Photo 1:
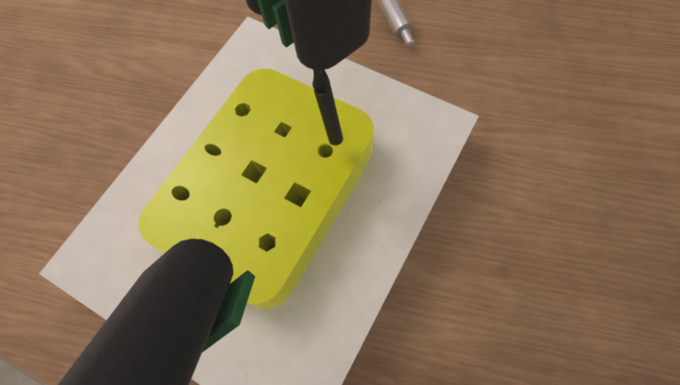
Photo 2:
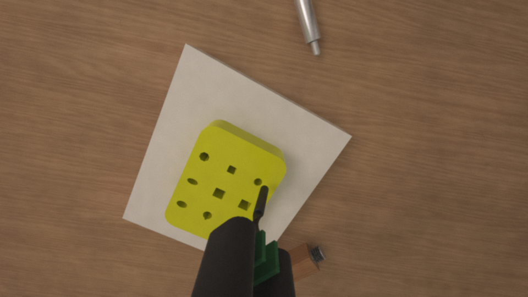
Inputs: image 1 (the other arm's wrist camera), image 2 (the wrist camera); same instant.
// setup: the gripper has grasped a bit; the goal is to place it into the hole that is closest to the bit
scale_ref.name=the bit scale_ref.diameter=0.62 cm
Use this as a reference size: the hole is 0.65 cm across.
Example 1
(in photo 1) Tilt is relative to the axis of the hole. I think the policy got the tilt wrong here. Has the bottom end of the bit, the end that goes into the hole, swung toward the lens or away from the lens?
toward
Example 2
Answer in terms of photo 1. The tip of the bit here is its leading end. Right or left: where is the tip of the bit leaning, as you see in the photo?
right
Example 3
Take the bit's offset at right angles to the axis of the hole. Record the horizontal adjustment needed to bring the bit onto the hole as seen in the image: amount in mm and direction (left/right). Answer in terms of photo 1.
5.1 mm left
